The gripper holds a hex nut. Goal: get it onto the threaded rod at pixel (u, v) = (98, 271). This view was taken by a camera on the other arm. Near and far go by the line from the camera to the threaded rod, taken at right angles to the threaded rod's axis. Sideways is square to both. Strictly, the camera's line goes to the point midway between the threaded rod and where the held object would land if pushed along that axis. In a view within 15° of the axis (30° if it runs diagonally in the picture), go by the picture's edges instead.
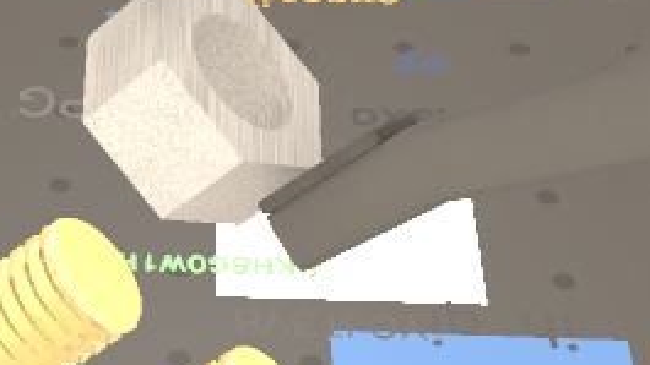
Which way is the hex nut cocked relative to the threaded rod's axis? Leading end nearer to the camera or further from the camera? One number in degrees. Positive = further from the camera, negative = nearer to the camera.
8

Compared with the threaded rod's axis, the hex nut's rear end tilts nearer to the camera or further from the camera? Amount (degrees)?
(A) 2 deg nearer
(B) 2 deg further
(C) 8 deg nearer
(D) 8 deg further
C

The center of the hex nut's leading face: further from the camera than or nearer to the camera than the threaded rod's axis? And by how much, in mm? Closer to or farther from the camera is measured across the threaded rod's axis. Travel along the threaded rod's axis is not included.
Further, 22 mm

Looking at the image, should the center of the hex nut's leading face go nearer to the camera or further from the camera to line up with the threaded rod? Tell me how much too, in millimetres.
Nearer, 22 mm

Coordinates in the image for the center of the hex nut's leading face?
[162, 132]

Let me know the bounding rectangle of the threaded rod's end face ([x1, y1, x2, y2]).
[55, 218, 141, 324]

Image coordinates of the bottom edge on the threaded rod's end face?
[135, 320]

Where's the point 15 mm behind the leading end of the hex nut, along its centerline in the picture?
[233, 78]

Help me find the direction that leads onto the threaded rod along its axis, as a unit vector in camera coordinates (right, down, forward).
[-0.66, 0.51, 0.55]

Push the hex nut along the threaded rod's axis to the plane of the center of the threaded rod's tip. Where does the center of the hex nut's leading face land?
[108, 173]
